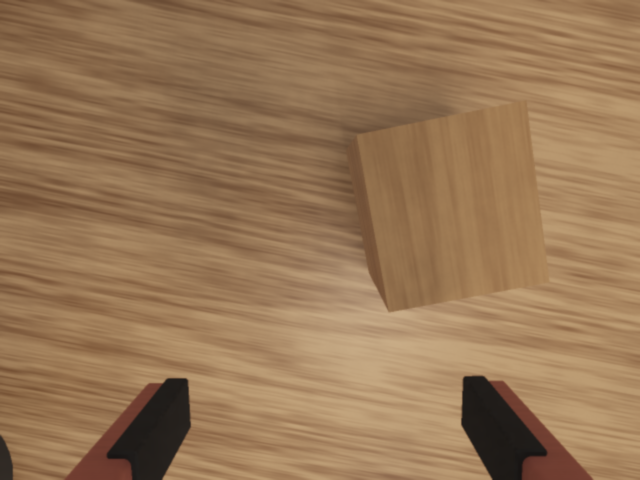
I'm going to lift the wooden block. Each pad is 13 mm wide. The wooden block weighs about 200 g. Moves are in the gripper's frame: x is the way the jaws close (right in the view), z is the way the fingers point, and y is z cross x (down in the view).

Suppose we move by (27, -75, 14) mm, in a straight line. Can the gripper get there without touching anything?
Yes.
